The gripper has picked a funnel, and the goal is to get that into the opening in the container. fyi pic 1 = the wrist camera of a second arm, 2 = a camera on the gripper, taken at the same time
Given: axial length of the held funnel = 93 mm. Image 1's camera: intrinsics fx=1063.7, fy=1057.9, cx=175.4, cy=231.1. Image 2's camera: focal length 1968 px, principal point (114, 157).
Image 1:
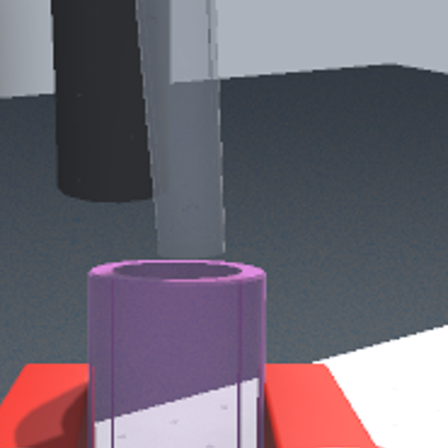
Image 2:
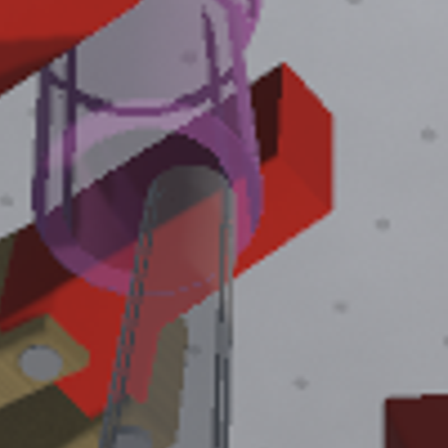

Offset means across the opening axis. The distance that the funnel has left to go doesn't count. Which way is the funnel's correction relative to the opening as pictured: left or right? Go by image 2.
Left
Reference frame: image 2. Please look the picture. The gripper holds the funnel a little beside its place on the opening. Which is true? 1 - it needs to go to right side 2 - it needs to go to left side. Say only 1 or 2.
2
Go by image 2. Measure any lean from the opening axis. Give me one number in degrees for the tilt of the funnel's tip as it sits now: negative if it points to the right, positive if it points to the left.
-6°
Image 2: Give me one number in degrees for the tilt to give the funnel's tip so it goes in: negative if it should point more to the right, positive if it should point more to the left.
+6°
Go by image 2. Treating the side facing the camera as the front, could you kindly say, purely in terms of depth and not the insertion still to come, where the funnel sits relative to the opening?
In front of it
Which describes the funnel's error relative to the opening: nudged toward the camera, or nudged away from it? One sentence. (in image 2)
It's nudged toward the camera.
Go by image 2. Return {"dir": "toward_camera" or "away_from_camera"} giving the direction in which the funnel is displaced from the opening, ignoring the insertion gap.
{"dir": "toward_camera"}
